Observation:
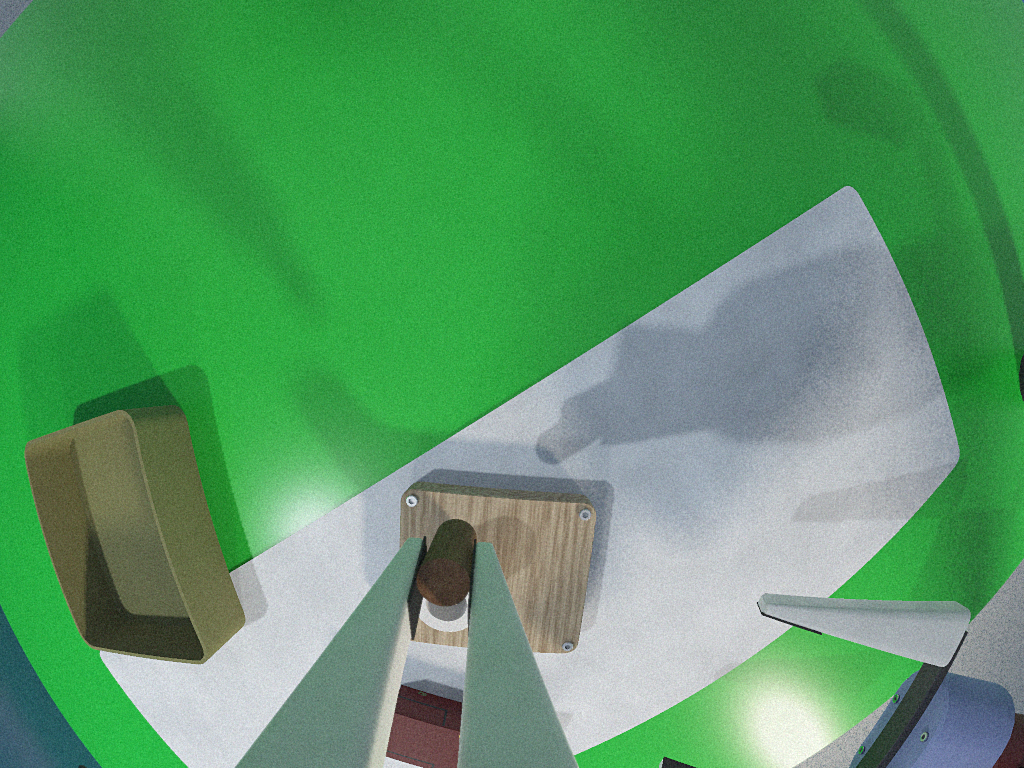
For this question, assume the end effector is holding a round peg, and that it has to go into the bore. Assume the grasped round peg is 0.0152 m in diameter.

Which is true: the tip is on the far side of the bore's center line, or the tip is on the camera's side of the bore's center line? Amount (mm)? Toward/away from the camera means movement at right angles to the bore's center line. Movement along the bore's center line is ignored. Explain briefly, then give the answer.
Tip at (456, 538), bore at (446, 603)
Gap along the axis ≈ 6.4 mm
Pushed straight in, it lands at (458, 532)
Its miss has a component of 71.5 px towards the camera
Scale that way ≈ 2.28 px/mm
Offset = 71.5 / 2.28 = 31.4 mm
Answer: camera's side, 31.4 mm
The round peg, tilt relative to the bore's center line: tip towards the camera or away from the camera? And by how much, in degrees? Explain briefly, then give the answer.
If it were straight, the round peg would be seen about 22° from end-on
It's seen about 19° from end-on
Its tail end leans 22 - 19 = 3° towards the camera, so its tip points away from the camera
Answer: away, 3 degrees
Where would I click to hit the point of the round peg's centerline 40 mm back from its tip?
(443, 582)
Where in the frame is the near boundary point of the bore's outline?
(451, 586)
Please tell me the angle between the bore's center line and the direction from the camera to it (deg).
30 degrees
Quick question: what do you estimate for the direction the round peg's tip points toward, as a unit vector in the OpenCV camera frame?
[-0.02, 0.01, 1.00]
